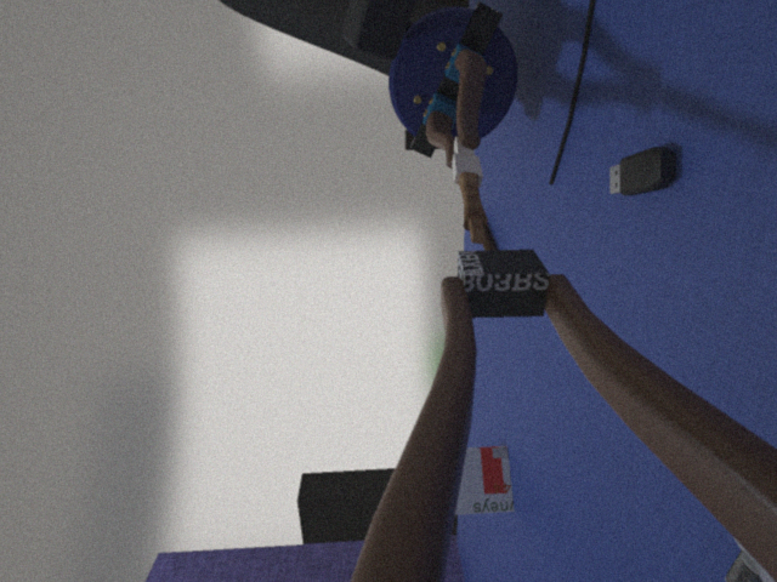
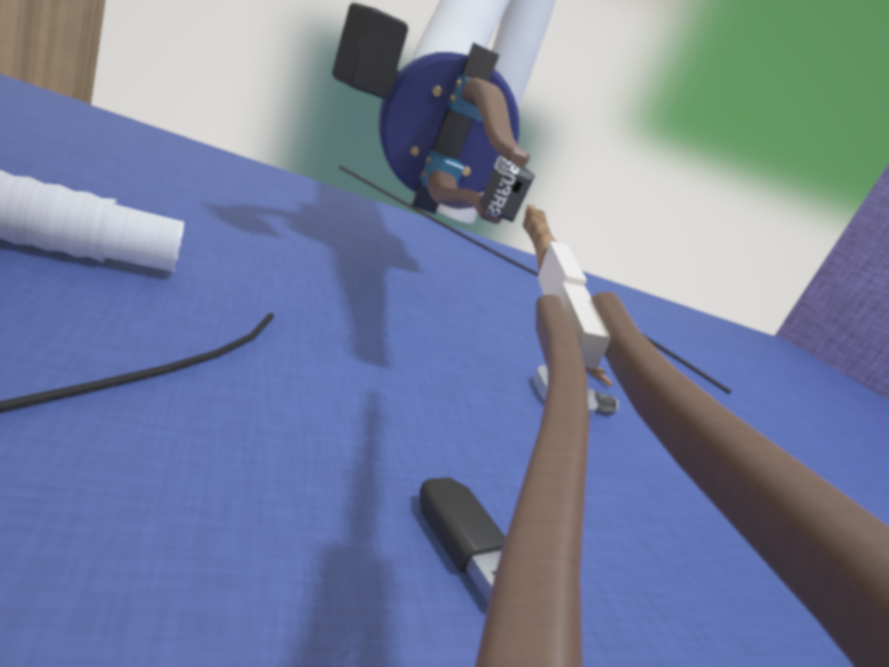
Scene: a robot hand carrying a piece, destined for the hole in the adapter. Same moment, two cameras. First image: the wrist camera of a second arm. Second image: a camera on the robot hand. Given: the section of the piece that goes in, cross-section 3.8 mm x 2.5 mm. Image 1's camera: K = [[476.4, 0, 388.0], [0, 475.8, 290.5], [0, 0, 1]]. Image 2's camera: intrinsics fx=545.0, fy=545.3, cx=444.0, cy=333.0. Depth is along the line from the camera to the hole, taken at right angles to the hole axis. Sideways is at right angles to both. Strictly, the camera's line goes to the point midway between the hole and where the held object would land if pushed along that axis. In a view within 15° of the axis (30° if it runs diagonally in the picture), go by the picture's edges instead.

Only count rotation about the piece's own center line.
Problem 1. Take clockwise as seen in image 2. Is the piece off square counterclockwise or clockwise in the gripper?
clockwise
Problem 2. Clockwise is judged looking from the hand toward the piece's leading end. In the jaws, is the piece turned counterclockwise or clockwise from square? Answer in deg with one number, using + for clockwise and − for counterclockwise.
+17
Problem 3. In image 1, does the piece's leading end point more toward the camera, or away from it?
toward
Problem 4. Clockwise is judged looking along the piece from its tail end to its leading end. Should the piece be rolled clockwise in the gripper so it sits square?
no
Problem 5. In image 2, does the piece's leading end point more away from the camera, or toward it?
away
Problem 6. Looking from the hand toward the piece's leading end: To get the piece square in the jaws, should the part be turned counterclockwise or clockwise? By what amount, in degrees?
counterclockwise, 17°
